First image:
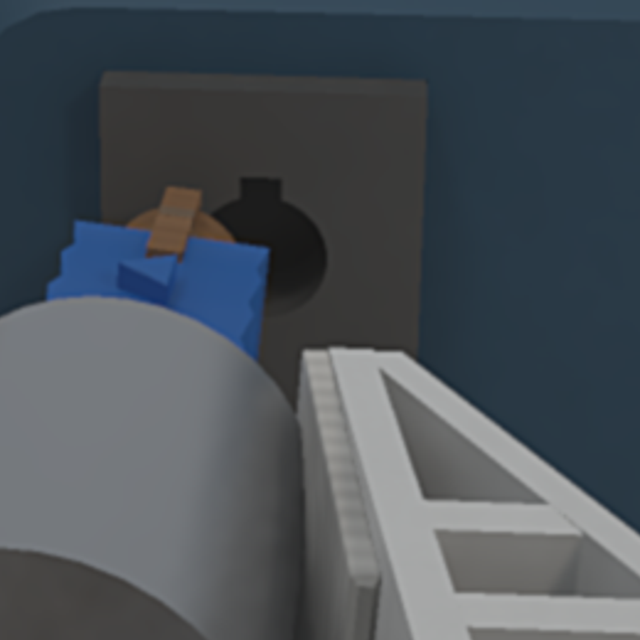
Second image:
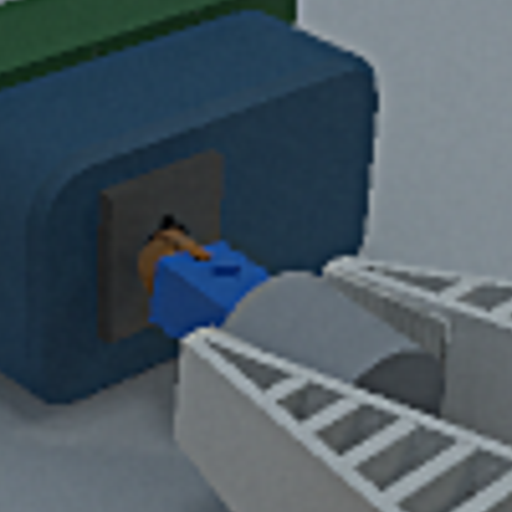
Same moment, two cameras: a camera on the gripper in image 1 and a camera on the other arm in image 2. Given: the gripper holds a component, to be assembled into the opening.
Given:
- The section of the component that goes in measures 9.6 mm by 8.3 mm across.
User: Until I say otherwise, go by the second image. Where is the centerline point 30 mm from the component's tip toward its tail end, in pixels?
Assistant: (294, 359)

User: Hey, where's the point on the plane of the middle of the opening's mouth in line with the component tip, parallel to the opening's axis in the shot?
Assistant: (141, 249)

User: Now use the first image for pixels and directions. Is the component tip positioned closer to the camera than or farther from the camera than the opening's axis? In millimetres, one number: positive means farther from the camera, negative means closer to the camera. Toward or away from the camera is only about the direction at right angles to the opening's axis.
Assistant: -1.2

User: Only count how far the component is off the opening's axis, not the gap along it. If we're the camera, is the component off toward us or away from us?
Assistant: toward us

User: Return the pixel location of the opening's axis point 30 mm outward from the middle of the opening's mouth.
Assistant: (232, 508)

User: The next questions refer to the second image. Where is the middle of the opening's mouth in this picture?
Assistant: (166, 250)

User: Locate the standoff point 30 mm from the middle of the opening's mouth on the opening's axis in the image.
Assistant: (314, 336)

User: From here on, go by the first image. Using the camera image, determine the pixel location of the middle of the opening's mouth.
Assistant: (260, 257)

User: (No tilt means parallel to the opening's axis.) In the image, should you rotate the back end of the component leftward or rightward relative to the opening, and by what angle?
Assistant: Rightward, 3°

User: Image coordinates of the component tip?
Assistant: (182, 250)

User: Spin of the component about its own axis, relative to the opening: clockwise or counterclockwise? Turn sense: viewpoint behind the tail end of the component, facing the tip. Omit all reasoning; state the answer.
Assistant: Clockwise

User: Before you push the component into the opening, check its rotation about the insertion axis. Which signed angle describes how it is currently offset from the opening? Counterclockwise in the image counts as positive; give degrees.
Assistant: -5°

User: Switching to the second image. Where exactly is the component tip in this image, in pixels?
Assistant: (155, 258)

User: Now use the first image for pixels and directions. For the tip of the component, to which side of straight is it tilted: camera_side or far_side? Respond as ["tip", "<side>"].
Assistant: ["tip", "camera_side"]

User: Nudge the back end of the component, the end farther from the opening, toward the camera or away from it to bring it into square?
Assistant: Toward the camera

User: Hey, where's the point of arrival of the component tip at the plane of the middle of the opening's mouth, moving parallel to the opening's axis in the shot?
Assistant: (186, 229)

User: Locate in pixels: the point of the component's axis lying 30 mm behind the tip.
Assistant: (96, 523)

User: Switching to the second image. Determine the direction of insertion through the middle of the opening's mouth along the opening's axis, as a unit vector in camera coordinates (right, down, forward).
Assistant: [-0.66, -0.43, 0.62]

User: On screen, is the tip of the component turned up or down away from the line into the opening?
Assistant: up

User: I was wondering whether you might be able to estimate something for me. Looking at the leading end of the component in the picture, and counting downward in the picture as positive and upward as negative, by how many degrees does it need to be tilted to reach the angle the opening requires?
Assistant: +4°

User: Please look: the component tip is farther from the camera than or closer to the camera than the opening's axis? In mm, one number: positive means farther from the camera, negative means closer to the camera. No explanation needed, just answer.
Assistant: -4.9

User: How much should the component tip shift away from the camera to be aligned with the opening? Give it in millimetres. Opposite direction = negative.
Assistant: 4.9
